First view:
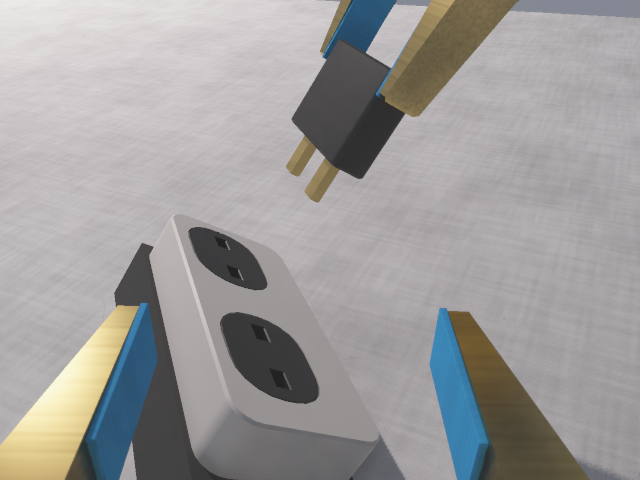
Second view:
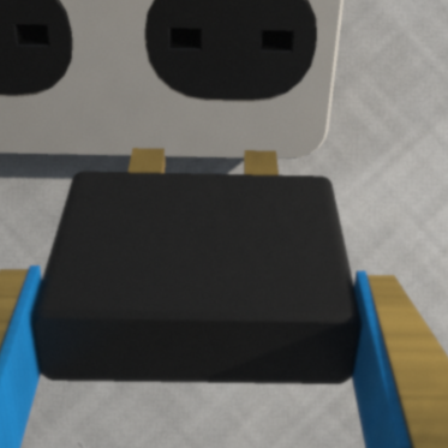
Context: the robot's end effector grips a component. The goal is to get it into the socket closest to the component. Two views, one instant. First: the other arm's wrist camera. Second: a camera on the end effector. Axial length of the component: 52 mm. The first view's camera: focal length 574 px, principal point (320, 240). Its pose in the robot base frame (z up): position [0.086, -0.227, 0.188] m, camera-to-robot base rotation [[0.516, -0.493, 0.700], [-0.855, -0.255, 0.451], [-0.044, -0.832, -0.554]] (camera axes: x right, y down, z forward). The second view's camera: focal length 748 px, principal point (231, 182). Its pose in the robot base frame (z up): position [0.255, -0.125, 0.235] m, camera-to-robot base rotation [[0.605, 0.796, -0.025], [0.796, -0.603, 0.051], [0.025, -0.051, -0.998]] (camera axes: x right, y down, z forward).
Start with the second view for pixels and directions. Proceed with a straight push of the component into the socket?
Not yet. Move the component 5.5 mm to the right and 7.2 mm nearer to the camera. Then guide it straight in.
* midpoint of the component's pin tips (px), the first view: (300, 184)
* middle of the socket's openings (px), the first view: (228, 257)
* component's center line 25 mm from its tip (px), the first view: (336, 127)
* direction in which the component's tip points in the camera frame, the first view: [-0.53, 0.80, 0.28]
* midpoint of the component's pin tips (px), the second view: (204, 156)
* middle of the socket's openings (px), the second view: (230, 40)
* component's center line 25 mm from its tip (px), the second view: (201, 234)
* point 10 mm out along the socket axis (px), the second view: (231, 57)
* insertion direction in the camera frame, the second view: [-0.01, -0.56, 0.83]
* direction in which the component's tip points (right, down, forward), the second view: [-0.01, -0.56, 0.83]
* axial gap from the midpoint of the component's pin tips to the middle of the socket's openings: 40.9 mm
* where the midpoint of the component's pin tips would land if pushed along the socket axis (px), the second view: (208, 67)
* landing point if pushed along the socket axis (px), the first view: (247, 270)
